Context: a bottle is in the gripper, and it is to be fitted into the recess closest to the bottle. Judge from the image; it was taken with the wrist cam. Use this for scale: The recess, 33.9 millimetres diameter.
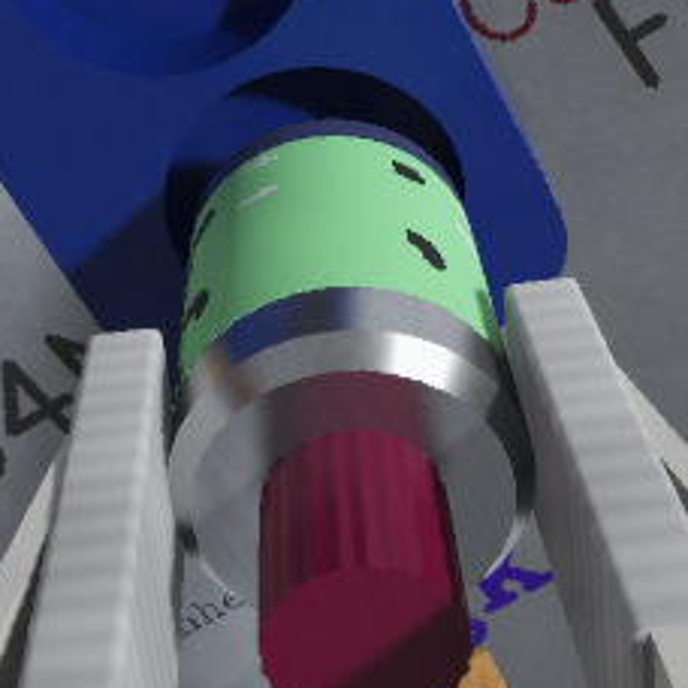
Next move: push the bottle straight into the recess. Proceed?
Yes. It's lined up and straight, so guide it straight in.
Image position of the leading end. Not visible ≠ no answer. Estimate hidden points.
(328, 231)
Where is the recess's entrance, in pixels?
(314, 203)
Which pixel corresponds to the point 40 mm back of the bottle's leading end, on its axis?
(356, 543)
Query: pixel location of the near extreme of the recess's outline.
(302, 67)
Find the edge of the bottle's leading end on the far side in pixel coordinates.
(337, 329)
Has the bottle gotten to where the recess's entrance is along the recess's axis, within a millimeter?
no
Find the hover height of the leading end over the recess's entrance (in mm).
3.5 mm
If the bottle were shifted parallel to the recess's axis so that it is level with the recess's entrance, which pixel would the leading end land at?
(327, 213)
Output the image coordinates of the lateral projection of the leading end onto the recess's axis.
(316, 221)
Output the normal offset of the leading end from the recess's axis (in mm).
1.9 mm
